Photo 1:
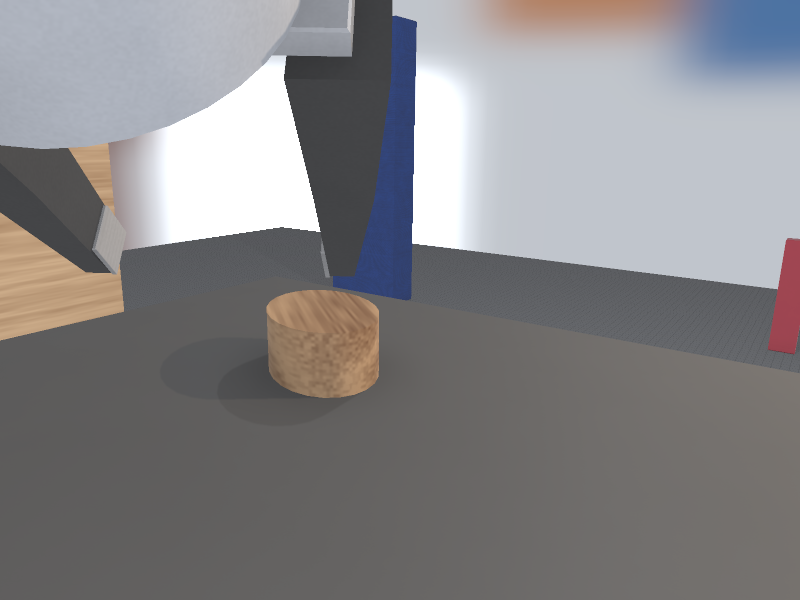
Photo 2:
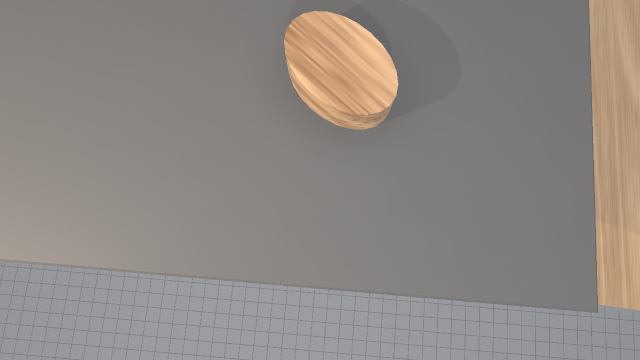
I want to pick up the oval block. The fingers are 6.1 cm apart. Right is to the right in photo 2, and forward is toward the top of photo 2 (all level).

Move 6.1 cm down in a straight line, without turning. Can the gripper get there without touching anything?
Yes
